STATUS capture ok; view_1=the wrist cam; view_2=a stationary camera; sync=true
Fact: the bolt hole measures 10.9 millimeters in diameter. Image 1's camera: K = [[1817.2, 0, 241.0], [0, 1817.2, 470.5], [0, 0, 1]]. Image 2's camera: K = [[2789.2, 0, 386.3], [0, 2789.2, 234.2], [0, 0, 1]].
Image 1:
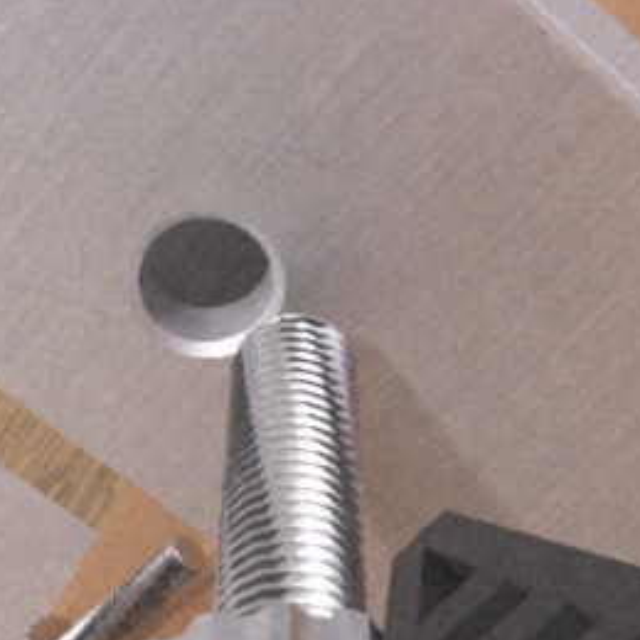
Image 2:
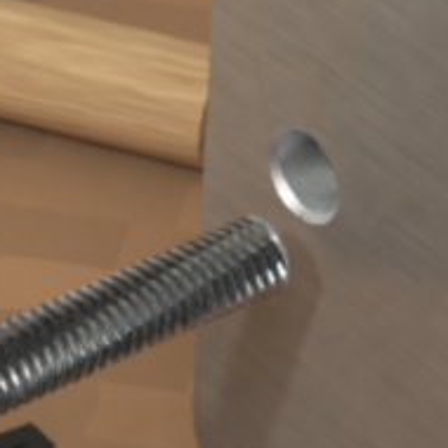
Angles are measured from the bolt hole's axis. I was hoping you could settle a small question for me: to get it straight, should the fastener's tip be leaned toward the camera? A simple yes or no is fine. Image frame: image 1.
No
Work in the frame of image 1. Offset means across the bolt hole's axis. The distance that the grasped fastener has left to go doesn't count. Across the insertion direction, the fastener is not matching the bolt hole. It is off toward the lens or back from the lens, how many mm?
Back from the lens, 4 mm.
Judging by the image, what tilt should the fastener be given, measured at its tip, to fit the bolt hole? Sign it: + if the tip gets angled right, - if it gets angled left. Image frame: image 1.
-2°
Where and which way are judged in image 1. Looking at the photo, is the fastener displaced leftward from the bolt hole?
No
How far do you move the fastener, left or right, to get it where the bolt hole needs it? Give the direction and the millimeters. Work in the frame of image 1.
7 mm left
